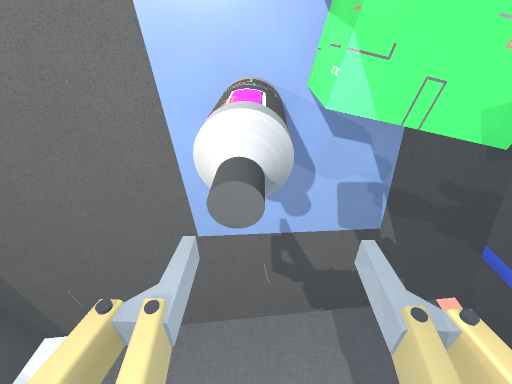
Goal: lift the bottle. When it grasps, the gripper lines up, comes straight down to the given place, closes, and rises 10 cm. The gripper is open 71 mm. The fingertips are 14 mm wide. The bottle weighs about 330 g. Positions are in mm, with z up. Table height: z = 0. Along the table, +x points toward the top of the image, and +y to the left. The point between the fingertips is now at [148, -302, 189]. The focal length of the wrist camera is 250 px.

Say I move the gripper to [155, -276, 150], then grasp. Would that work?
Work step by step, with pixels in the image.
Open fingertips: [167, 187] and [292, 190]
Their height above the table: 150 mm
Way in: clear.
The fingers overlap it by 23 mm from their tips.
Width at the pads: 28 mm
Once gripped, the pads press on it head-on.
Weight: about 330 g
Center of mass: [247, 133], 5 mm horizontally from the middle of where it's gripped
The pads can hold that.
Answer: Yes.

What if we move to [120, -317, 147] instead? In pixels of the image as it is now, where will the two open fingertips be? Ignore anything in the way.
[241, 232] and [352, 234]

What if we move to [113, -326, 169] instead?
[254, 267] and [376, 270]

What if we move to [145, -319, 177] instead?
[239, 235] and [384, 238]

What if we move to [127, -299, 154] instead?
[210, 230] and [326, 233]
